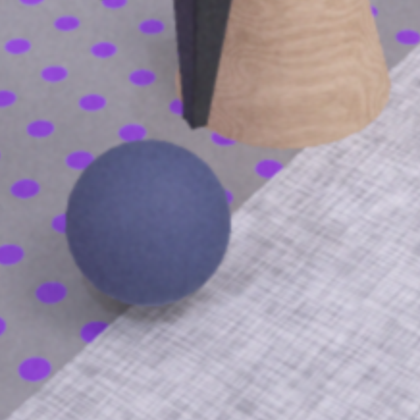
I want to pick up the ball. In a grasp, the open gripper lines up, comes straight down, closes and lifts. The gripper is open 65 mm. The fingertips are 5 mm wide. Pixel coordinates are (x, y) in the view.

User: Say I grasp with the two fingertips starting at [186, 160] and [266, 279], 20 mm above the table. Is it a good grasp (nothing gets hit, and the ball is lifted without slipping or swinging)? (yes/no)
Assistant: no
